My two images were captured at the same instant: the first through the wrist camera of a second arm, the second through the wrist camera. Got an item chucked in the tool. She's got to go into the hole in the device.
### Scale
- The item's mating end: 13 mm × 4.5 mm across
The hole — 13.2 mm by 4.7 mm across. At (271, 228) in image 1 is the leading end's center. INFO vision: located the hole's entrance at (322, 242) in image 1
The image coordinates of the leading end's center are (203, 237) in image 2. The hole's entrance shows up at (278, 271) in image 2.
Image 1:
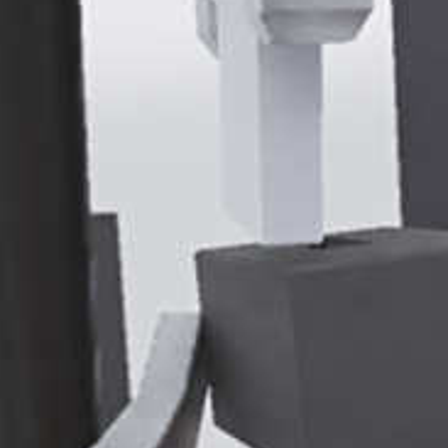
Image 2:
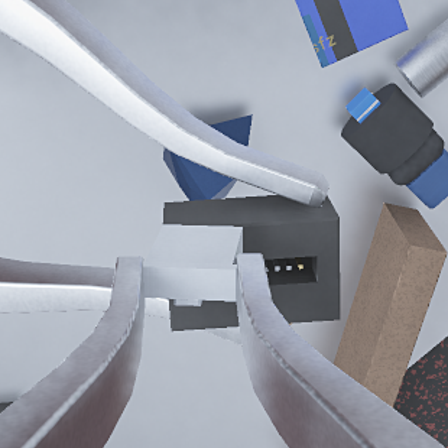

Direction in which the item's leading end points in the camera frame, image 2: [0.15, -0.40, 0.91]
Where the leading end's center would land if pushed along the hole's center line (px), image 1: (274, 261)
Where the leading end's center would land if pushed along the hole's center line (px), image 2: (202, 233)
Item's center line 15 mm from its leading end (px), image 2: (189, 274)
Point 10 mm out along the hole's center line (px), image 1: (310, 123)
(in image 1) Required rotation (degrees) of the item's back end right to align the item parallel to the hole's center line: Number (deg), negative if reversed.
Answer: -5
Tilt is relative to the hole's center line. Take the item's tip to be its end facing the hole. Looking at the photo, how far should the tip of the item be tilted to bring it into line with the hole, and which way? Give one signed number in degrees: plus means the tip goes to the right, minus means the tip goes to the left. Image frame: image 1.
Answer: 5°
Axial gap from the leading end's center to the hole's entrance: 2.5 mm
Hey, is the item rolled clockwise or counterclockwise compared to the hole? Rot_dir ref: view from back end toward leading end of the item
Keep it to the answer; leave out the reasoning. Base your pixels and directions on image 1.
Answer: Clockwise
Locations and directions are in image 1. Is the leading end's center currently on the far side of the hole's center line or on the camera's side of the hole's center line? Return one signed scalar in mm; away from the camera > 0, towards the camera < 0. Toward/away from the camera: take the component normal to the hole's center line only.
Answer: -14.0
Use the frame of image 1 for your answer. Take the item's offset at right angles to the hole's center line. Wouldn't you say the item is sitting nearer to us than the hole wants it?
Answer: Yes
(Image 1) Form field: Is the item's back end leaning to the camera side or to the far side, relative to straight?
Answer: The back end leans 8° to the camera side.
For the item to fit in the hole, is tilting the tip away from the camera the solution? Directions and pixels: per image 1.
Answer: No
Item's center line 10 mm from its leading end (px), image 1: (267, 94)
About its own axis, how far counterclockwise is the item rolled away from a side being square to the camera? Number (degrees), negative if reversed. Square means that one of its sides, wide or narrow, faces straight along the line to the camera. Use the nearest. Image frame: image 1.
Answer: 14
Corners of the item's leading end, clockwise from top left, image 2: (163, 223), (242, 226), (242, 251), (164, 249)
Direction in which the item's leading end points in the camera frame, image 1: [0.01, 0.96, 0.28]
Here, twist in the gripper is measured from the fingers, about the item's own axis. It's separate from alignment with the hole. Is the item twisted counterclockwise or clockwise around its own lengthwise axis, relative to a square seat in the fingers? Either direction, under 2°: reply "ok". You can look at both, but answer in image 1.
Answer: ok
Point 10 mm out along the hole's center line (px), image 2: (284, 294)
